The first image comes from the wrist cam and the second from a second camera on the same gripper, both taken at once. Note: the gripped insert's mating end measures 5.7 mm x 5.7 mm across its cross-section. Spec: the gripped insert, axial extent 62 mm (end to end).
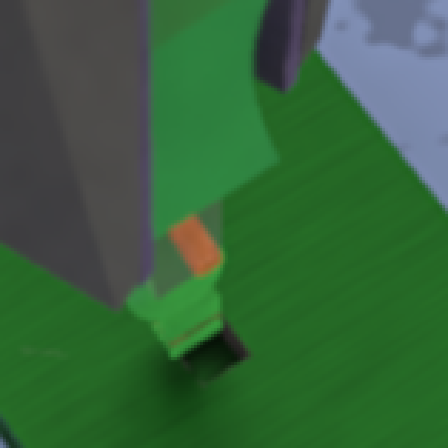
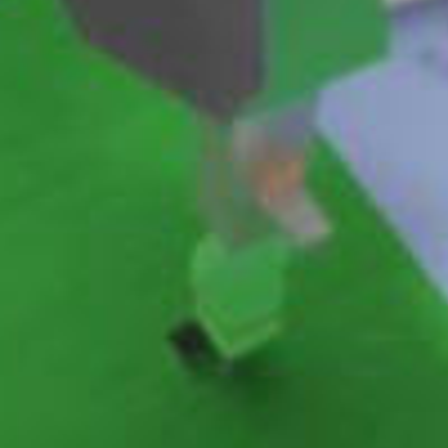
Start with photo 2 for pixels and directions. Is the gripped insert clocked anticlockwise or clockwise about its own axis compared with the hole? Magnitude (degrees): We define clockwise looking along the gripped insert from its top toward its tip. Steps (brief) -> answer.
Across its tip, its midline runs from (210, 339) to (263, 313)
Matched to the hole, that would run from (211, 339) to (262, 313)
So it's rolled about 2° clockwise
Answer: clockwise, 2 deg
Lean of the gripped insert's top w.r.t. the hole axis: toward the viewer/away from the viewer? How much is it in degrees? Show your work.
If it were straight, the gripped insert would be seen about 24° from end-on
It's seen about 35° from end-on
Its top leans 35 - 24 = 11° away from the viewer, so its tip points toward the viewer
Answer: away, 11 deg
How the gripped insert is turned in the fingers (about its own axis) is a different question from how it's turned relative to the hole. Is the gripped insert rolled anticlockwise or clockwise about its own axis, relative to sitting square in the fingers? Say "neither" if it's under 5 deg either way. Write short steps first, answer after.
Across its tip, its midline runs from (210, 339) to (263, 313)
Square in the fingers, that would run from (219, 347) to (253, 305)
So it's rolled about 25° clockwise
Answer: clockwise
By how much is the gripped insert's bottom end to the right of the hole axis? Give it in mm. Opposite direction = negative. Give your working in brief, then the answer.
Tip at (236, 326), hole at (208, 342)
Gap along the axis ≈ 4.6 mm
Pushed straight in, it lands at (238, 346)
Its miss has a component of 29.5 px to the right
Scale that way ≈ 10.47 px/mm
Offset = 29.5 / 10.47 = 2.8 mm
Answer: 2.8
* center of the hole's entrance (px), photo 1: (210, 348)
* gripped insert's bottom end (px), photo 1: (182, 320)
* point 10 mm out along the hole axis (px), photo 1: (212, 294)
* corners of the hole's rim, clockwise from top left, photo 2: (165, 335), (217, 303), (251, 350), (199, 382)
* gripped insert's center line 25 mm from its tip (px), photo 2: (250, 144)
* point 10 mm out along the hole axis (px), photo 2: (203, 297)
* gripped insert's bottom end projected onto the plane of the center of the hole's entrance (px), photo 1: (182, 344)
